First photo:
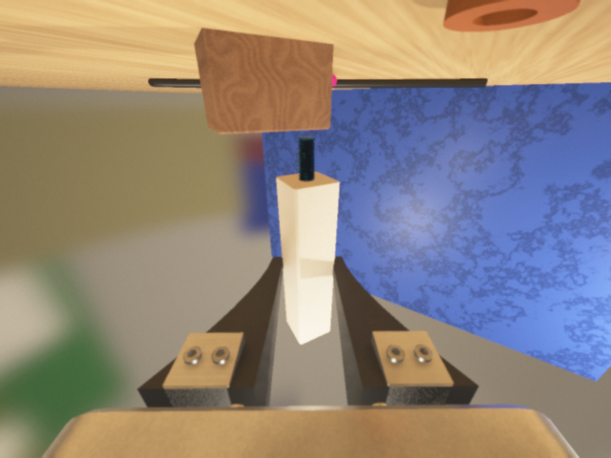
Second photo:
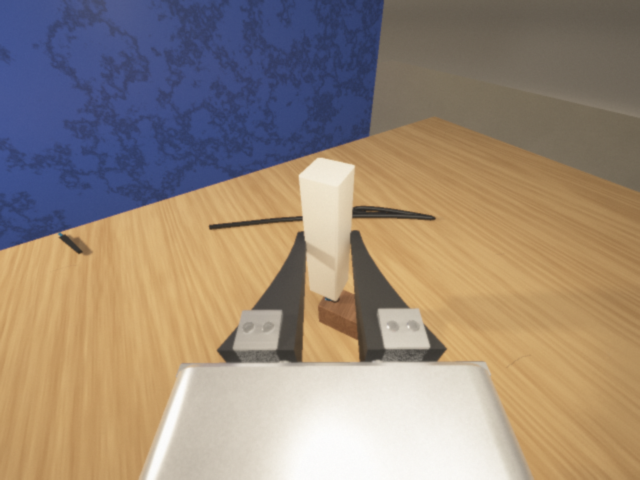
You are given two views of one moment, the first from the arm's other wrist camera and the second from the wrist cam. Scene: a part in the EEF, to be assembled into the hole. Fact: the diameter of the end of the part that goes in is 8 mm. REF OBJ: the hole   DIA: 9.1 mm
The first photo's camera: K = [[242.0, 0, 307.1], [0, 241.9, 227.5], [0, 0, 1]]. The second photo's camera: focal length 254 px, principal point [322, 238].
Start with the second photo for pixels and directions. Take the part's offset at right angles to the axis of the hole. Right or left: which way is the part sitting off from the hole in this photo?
left
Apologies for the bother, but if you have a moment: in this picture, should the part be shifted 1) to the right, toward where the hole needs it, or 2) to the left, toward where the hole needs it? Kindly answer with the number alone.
1
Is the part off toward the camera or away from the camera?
toward the camera
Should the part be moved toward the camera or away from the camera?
away from the camera
